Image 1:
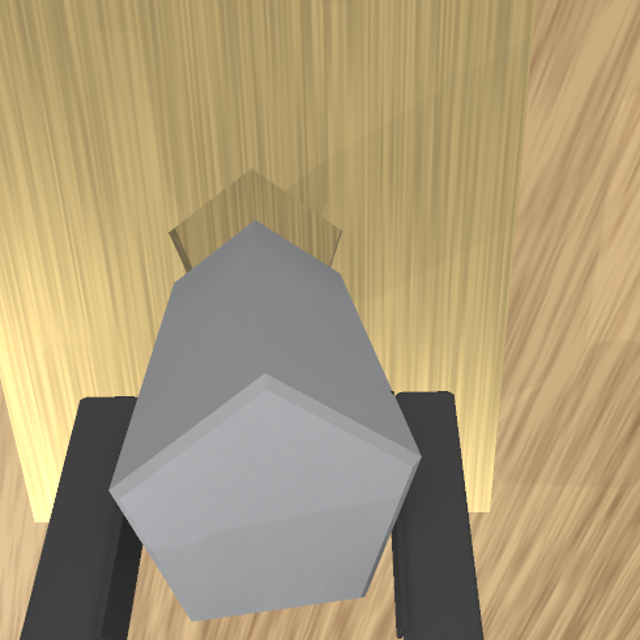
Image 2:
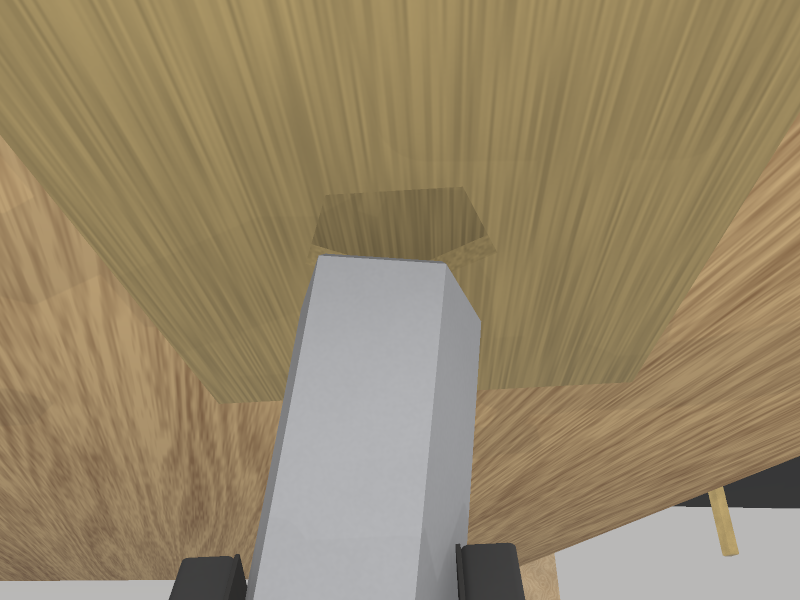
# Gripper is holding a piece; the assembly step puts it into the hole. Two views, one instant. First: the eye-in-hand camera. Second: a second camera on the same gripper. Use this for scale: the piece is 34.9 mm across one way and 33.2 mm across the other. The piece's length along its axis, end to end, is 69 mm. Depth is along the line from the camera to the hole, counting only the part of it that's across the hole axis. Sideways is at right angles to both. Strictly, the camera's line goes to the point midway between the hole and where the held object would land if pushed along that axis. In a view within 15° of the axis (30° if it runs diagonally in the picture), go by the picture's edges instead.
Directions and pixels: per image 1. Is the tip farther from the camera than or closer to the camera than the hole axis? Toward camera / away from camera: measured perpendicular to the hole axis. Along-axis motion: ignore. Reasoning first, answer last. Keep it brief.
Image 1: tip at x=260, y=301, hole at x=257, y=258
Image 2: tip at x=388, y=295, hole at x=399, y=241
Let g be the gap along the axis, d the offset away from image 1's camera, and s the offset to the right in image 1
s ≈ 4.0 mm
In image 1 it looks 8.3 mm out along the axis: 0.32 g + 0.95 d - 0.04 s = 8.3
In image 2 it looks 10.0 mm out along the axis: 0.84 g - 0.5 d - 0.19 s = 10.0
Solving: g = 15.1 mm, d = 3.8 mm
Final answer: Farther
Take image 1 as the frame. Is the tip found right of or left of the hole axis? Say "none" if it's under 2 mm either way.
Right
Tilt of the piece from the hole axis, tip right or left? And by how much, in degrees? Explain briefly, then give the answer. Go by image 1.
Tip at x=260, y=301
50 mm back along its center line: x=268, y=426
If it were straight, that would be at x=217, y=427
The difference has a component of 47.4 px right
At about 7.05 px/mm, that's 47.4 / 7.05 = 6.7 mm
Its tail end leans asin(6.7 / 50) = 8° that way, so its tip points left
Final answer: Left, 8°
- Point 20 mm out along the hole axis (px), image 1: x=245, y=287
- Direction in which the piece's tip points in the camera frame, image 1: [-0.17, -0.36, 0.92]
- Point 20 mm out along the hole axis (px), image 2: x=402, y=331
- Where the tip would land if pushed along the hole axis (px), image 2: x=386, y=228
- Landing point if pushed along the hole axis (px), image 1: x=267, y=278
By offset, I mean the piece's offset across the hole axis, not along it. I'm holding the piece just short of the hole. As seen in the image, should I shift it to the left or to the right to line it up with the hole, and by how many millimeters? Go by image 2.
To the right, 2.4 mm
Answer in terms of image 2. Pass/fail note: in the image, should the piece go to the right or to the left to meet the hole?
To the right
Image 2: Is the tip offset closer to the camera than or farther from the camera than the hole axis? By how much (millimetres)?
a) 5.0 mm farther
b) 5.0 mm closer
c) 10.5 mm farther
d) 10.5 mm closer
b
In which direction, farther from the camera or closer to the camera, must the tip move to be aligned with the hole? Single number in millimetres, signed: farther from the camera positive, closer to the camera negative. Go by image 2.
5.0
